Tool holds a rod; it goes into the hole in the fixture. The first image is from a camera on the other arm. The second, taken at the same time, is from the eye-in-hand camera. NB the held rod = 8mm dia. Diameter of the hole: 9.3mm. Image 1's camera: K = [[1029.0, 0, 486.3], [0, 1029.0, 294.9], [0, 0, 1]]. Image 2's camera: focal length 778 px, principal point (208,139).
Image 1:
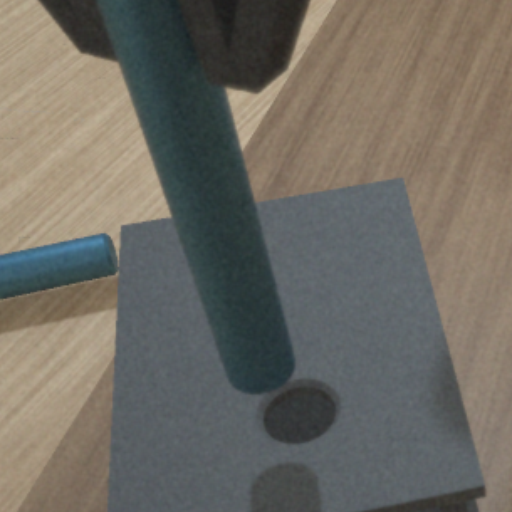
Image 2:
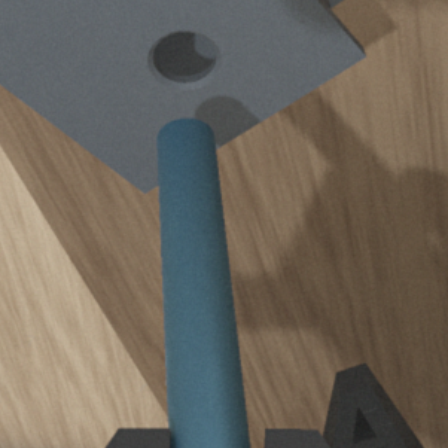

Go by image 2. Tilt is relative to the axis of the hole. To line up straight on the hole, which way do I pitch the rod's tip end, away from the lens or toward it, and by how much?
Away from the lens, 2.4°
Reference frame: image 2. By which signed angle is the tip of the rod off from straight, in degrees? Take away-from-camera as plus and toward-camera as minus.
-2.4°
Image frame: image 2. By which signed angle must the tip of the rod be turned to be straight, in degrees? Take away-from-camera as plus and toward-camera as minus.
+2.4°
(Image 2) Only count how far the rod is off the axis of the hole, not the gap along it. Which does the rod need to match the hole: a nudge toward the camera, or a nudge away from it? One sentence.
It needs a nudge toward the camera.
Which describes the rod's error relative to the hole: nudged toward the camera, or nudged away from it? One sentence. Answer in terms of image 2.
It's nudged away from the camera.
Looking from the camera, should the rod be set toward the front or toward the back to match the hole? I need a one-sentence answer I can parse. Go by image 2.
It should be set toward the front.
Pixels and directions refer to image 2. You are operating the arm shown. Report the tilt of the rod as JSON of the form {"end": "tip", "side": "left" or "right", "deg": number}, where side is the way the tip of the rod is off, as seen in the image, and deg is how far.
{"end": "tip", "side": "left", "deg": 2.7}
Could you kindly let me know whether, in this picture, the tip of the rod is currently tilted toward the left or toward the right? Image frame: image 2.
The tip is tilted toward the left.
